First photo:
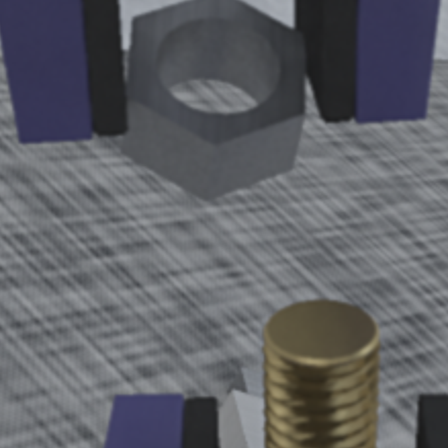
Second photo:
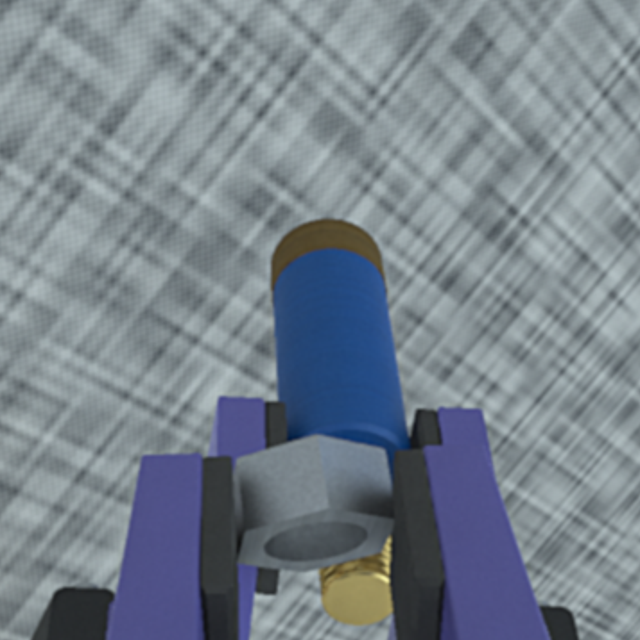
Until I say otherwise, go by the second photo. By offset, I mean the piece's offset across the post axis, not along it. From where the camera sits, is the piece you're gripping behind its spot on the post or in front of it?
In front
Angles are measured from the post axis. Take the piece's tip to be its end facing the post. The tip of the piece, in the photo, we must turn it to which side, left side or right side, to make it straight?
right
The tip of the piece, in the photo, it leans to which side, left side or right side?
left
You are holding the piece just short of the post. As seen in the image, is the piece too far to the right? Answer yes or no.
No
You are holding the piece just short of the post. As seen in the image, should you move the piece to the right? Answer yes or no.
Yes
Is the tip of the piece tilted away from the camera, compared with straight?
No
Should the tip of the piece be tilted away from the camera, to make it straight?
Yes
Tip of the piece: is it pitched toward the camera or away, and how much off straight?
Toward, 25.4°
